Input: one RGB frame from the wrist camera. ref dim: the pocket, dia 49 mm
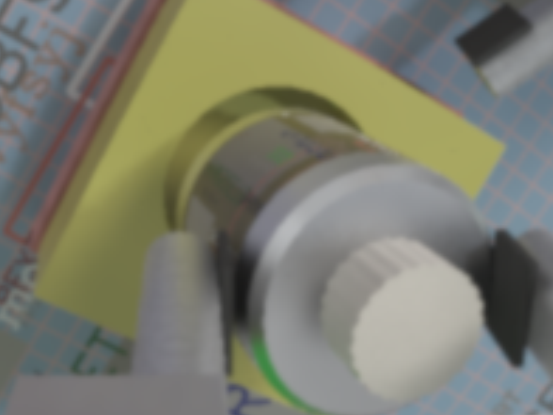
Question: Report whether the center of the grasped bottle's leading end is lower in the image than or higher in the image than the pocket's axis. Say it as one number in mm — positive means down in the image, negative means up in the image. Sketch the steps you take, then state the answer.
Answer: Leading end at (278, 211), pocket at (273, 194)
Gap along the axis ≈ 11.8 mm
Pushed straight in, it lands at (267, 195)
Its miss has a component of 0.7 px down in the image
Scale that way ≈ 4.33 px/mm
Offset = 0.7 / 4.33 = 0.2 mm
Answer: 0.2
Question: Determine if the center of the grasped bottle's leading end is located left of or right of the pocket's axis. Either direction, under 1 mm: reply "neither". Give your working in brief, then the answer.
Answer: Leading end at (278, 211), pocket at (273, 194)
Gap along the axis ≈ 11.8 mm
Pushed straight in, it lands at (267, 195)
Its miss has a component of 6.6 px left
Scale that way ≈ 4.43 px/mm
Offset = 6.6 / 4.43 = 1.5 mm
Answer: Left
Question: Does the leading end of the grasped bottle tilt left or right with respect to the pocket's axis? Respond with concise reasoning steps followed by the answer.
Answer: Leading end at (278, 211)
50 mm back along its center line: (384, 303)
If it were straight, that would be at (342, 308)
The difference has a component of 42.9 px right
At about 6.0 px/mm, that's 42.9 / 6.0 = 7.2 mm
Its back end leans asin(7.2 / 50) = 8° that way, so its leading end points left
Answer: Left
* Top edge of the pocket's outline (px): (276, 85)
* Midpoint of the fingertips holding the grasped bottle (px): (362, 279)
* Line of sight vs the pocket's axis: 20 degrees
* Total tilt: 8 degrees
